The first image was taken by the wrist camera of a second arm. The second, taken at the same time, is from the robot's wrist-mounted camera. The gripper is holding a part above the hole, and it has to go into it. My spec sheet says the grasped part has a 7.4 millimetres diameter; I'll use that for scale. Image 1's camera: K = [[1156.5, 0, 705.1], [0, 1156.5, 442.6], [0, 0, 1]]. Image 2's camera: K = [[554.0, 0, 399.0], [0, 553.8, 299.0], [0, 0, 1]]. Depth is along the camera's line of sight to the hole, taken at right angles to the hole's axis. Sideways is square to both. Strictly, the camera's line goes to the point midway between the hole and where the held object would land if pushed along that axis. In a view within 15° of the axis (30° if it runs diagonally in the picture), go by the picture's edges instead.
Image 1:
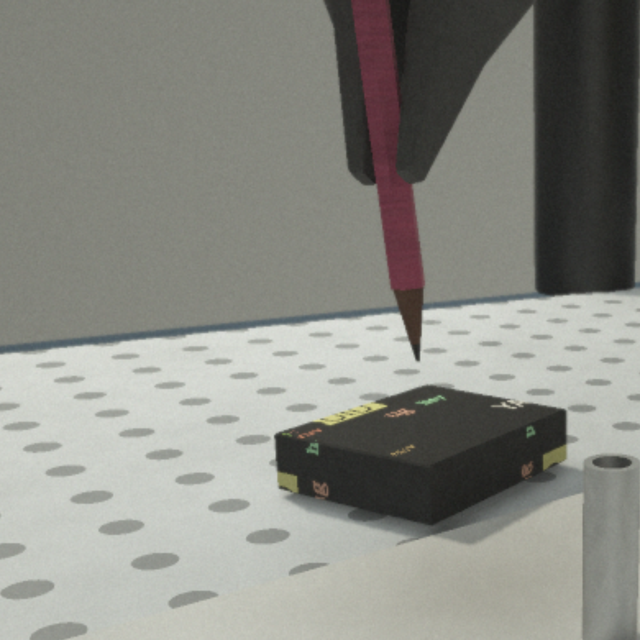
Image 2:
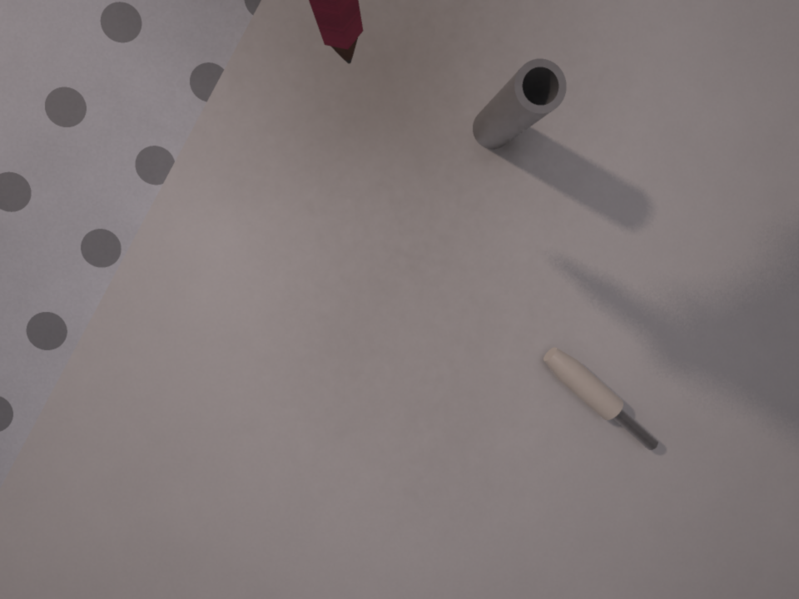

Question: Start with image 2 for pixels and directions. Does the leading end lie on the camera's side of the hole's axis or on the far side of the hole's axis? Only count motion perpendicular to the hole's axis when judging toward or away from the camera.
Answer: camera's side

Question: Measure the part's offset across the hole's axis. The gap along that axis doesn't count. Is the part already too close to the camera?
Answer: Yes

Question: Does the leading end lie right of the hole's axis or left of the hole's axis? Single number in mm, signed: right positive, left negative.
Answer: -35

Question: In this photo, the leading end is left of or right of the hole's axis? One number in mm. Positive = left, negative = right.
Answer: 35

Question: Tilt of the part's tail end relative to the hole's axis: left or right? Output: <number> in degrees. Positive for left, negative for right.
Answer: 5

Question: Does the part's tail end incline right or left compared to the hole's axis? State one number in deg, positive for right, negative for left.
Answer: -5

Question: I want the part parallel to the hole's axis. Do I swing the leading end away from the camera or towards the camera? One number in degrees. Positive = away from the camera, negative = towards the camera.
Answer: -3

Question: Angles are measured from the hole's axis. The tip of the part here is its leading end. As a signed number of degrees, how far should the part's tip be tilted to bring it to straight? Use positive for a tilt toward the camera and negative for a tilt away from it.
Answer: +3°
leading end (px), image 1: [418, 361]
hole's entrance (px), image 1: [612, 462]
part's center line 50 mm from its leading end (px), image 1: [385, 113]
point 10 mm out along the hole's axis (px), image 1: [613, 415]
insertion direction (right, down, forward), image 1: [-0.04, 0.95, 0.30]
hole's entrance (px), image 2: [540, 86]
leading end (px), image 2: [349, 61]
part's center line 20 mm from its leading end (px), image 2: [336, 13]
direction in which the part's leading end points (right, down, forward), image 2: [0.00, -0.08, 1.00]
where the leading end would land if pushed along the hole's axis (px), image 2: [348, 90]
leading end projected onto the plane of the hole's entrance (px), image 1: [420, 441]

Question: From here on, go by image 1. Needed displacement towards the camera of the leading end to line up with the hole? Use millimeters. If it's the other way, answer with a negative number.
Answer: 16

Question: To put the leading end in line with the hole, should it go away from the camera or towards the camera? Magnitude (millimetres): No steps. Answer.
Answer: towards, 16 mm
